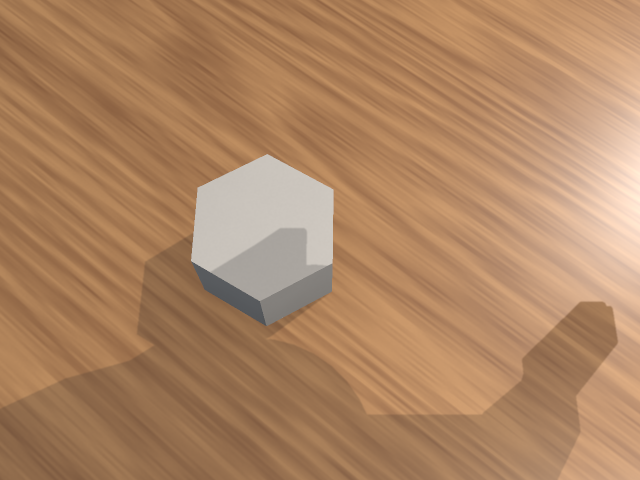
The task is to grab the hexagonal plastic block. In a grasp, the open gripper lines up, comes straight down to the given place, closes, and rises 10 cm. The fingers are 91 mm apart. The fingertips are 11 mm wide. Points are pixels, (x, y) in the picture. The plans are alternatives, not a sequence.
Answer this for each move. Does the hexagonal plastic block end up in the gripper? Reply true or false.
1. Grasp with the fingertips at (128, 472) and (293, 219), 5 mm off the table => false
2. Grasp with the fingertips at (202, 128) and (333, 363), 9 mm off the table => true
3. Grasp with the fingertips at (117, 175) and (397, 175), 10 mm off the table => false
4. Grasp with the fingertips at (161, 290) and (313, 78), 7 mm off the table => false
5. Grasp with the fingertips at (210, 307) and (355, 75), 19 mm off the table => true
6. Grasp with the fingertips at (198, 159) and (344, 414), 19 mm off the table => true
